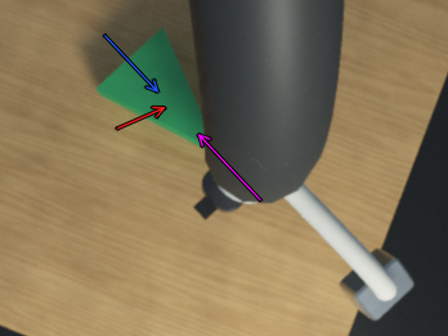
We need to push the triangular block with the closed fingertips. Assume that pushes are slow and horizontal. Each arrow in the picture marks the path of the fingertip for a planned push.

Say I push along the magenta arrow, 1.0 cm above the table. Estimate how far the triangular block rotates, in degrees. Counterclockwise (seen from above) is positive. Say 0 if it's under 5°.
0
